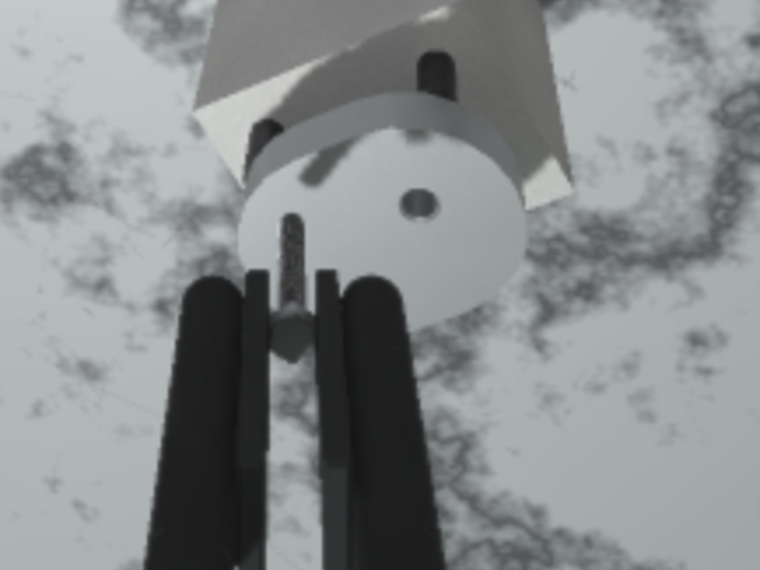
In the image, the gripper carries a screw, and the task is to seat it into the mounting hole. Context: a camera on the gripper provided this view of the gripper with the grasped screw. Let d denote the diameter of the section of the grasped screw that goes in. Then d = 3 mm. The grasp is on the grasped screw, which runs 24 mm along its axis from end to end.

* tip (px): (291, 223)
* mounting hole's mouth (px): (419, 205)
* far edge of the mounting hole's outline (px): (418, 220)
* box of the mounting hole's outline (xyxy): [402, 191, 437, 220]
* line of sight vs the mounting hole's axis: 42°
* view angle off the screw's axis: 26°
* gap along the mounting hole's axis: 5 mm
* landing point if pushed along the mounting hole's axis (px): (295, 190)
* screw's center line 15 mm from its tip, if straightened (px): (280, 329)
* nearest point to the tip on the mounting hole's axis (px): (420, 239)
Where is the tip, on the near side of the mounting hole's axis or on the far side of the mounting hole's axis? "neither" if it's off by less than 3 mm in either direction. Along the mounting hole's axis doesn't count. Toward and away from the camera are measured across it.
neither
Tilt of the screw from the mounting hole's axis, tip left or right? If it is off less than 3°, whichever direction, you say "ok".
left
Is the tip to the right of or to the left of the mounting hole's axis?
left
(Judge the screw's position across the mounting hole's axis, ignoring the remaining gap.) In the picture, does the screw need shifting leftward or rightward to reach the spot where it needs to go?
It needs shifting rightward.
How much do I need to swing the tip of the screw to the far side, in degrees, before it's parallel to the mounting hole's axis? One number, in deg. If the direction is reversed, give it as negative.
-17
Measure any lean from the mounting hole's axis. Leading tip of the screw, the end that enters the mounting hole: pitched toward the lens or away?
Away
